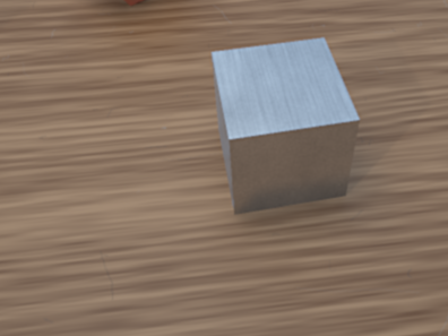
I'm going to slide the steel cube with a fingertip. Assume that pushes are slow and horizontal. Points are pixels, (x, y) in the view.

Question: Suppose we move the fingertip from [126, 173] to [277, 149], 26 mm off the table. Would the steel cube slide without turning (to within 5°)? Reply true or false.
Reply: false
